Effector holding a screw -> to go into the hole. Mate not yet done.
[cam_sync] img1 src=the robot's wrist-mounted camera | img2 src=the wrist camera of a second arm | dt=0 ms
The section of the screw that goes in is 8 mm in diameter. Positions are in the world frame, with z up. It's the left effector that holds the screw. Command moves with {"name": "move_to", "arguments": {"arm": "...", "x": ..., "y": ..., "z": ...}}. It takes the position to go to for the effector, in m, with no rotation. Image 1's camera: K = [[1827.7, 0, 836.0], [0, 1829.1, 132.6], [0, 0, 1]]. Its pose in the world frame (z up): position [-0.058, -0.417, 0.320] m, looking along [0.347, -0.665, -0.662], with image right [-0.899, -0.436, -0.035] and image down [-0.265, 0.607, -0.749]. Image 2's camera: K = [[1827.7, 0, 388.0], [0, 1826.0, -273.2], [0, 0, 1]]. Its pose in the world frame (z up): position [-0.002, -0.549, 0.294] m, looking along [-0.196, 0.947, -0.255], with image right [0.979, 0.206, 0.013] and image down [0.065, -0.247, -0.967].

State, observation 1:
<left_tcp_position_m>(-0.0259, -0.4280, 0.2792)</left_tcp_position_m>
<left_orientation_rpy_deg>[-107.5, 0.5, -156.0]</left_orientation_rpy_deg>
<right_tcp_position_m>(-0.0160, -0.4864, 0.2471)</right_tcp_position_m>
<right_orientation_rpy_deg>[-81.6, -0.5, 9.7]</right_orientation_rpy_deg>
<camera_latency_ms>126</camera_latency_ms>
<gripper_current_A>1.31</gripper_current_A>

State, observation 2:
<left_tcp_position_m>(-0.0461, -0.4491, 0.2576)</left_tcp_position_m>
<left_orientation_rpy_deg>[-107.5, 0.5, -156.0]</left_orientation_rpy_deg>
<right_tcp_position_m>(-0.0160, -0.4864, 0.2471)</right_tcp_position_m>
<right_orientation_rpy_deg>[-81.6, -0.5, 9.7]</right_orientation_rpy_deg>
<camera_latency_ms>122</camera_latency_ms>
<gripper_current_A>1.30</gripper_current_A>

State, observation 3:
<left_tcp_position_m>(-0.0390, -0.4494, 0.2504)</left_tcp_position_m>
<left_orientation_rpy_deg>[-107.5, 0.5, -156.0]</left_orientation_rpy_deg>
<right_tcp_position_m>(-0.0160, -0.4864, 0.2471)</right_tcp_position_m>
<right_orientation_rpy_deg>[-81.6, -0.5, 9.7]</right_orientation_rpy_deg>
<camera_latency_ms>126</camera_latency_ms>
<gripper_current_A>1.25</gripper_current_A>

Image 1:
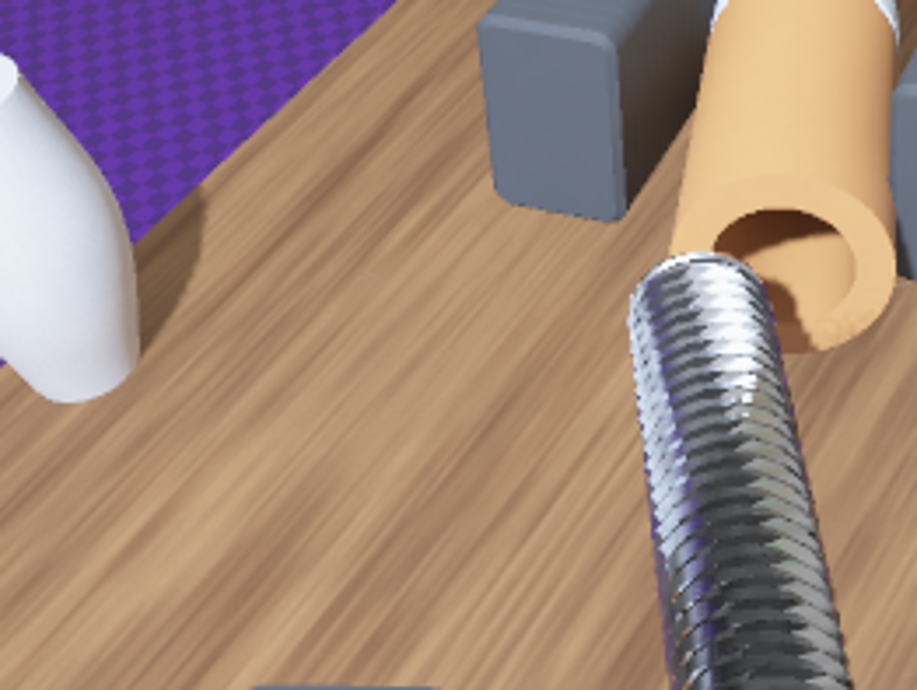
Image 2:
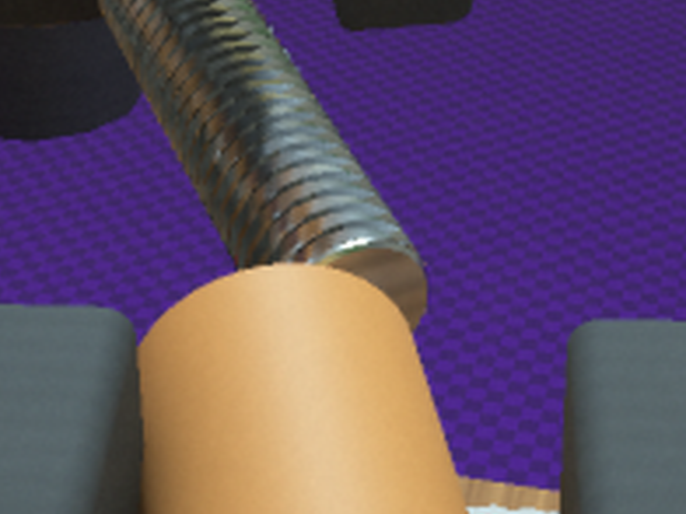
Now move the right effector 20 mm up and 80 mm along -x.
{"name": "move_to", "arguments": {"arm": "right", "x": -0.0960, "y": -0.4864, "z": 0.2671}}
